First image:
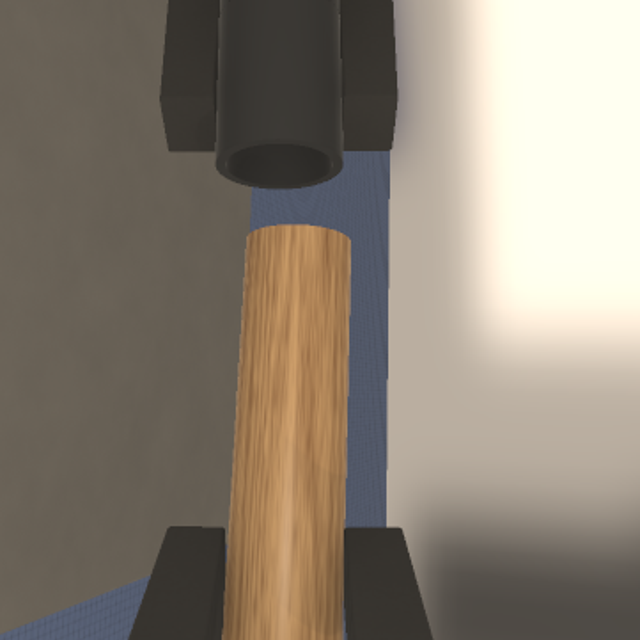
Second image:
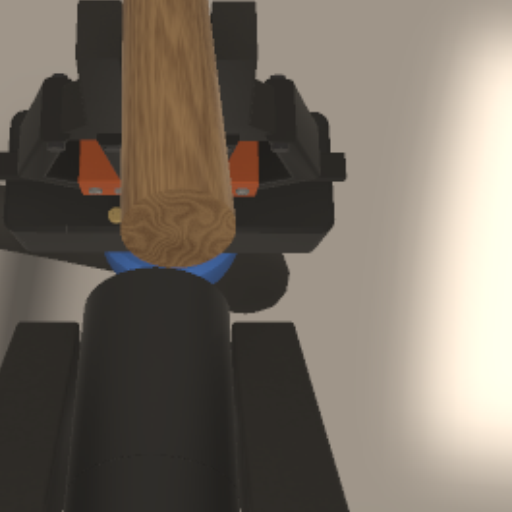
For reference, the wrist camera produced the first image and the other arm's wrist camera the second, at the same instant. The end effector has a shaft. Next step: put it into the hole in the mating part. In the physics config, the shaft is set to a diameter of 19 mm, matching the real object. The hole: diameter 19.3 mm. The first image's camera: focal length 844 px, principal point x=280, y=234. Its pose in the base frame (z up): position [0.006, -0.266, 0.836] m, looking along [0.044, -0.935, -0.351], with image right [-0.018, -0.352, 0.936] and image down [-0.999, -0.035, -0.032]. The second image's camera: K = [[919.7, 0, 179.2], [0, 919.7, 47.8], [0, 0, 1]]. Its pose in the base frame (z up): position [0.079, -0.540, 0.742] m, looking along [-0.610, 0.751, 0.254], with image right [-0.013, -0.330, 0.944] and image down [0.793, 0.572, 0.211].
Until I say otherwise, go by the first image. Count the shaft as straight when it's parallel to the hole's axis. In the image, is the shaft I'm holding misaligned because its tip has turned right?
Yes
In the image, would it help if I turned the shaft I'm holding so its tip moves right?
No
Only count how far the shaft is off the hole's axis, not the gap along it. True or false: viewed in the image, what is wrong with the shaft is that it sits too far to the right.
True
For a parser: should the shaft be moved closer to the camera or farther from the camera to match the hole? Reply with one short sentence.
It should be moved closer to the camera.
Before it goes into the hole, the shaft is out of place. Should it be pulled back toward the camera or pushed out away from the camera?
Pulled back
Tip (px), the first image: x=298, y=241
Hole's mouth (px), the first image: x=279, y=166
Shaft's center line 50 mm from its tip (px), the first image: x=286, y=534
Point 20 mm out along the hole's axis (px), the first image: x=278, y=274
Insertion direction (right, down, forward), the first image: [0.00, -0.95, 0.31]
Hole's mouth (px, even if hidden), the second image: x=156, y=315
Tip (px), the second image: x=178, y=229
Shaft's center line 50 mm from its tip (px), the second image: x=167, y=47
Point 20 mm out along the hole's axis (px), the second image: x=159, y=219
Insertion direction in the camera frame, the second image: [0.00, 0.60, -0.80]
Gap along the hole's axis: 12.2 mm
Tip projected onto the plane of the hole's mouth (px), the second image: x=178, y=290
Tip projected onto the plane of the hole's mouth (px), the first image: x=298, y=178
